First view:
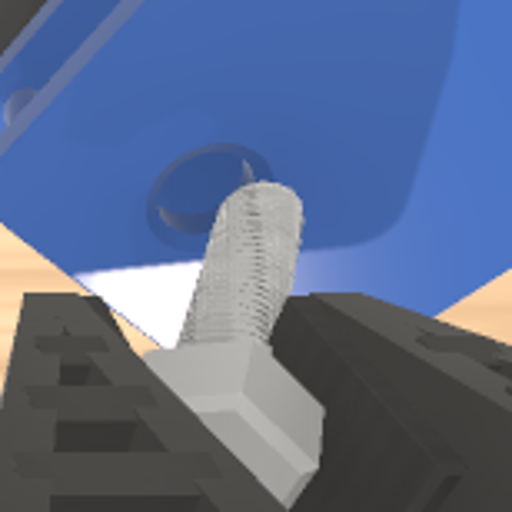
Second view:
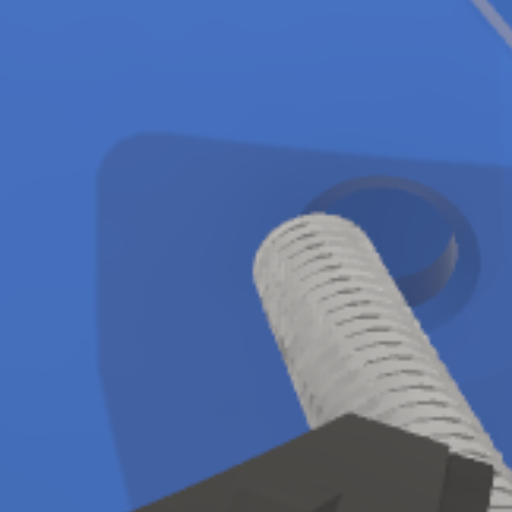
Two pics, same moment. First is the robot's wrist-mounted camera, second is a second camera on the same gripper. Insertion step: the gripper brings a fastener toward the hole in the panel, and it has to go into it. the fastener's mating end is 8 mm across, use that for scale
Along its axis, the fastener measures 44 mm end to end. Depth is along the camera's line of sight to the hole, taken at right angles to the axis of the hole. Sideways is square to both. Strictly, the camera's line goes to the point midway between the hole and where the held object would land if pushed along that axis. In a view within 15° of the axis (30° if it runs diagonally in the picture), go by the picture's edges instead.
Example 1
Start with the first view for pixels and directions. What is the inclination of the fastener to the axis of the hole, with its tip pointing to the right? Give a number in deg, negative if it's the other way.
15
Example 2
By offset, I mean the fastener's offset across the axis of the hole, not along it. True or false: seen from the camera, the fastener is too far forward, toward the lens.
False
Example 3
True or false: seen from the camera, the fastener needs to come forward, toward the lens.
True
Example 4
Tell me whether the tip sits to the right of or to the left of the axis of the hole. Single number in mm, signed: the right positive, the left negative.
3.4
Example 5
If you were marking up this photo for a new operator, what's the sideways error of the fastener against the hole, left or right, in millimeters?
Right, 3.4 mm
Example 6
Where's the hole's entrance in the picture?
[208, 200]
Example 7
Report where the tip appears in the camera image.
[259, 217]
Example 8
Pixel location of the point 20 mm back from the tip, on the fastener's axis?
[237, 310]
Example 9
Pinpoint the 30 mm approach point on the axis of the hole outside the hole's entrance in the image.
[286, 361]
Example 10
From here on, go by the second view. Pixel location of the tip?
[313, 264]
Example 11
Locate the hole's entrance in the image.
[384, 261]
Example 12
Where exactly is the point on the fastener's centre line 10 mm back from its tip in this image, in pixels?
[358, 358]
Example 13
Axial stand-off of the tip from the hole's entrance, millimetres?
3.2 mm
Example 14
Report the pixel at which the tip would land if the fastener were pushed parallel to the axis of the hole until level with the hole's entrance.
[317, 241]
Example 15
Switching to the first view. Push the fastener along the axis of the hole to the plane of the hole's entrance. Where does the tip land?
[252, 203]
